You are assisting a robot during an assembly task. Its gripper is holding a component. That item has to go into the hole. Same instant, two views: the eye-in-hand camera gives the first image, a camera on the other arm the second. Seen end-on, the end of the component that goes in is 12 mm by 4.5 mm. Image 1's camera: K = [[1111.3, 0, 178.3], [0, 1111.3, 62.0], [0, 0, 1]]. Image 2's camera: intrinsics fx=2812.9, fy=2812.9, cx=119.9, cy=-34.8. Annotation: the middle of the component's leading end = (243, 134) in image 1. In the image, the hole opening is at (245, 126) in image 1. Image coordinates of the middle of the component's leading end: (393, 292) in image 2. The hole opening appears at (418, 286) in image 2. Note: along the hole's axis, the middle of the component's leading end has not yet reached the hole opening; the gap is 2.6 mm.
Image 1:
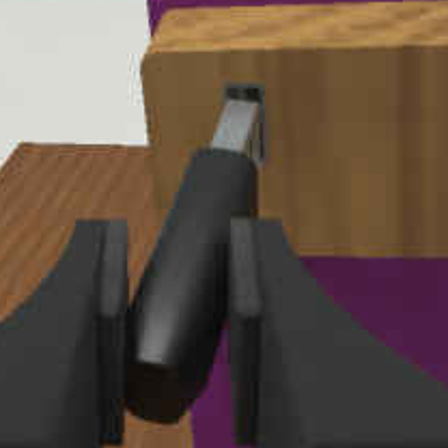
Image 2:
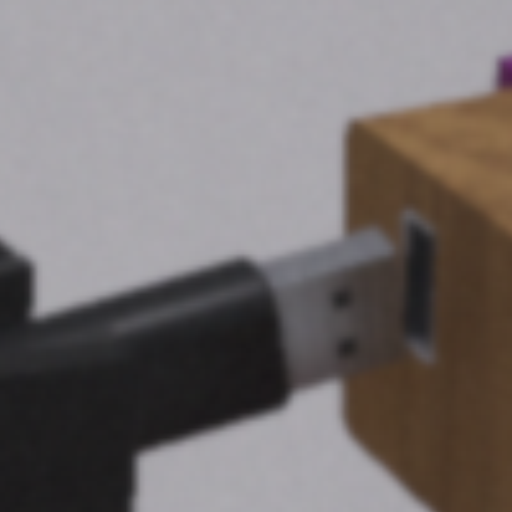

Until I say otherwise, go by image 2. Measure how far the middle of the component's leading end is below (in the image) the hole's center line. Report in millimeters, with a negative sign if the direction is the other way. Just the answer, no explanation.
0.1

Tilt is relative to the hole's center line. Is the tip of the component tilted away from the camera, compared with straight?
No

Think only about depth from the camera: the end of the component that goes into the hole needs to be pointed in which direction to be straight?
Away from the camera

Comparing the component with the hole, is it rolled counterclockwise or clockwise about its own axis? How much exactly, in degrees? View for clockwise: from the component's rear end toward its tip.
Clockwise, 5 degrees

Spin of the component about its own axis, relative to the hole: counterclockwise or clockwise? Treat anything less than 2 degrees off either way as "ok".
Clockwise

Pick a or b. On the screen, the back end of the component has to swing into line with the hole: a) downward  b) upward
b

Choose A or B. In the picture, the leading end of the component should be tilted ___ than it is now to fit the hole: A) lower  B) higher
A
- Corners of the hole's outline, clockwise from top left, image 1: (226, 87), (259, 86), (264, 163), (232, 163)
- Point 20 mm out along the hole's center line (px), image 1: (230, 196)
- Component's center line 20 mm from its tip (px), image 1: (210, 227)
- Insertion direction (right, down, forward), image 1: [0.15, -0.39, 0.91]
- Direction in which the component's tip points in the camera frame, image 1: [0.26, -0.54, 0.80]
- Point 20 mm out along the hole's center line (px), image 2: (219, 329)
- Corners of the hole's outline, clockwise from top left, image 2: (407, 214), (433, 234), (429, 357), (404, 336)
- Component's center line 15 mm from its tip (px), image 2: (238, 340)
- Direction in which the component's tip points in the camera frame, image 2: [0.94, -0.26, 0.21]
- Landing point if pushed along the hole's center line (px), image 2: (418, 287)
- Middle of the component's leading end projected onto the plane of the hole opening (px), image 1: (245, 126)
